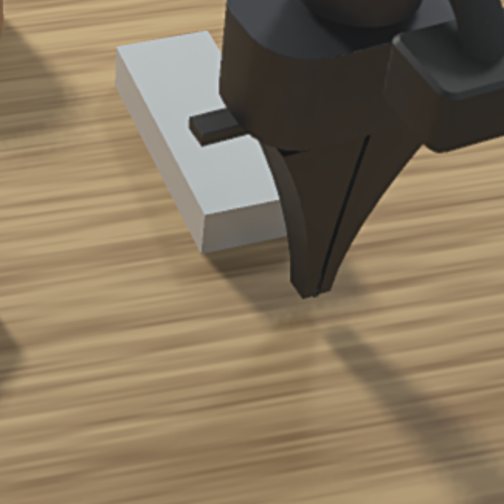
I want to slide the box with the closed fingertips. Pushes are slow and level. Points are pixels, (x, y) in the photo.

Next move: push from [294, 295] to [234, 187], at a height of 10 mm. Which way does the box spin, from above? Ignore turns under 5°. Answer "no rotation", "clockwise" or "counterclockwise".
no rotation
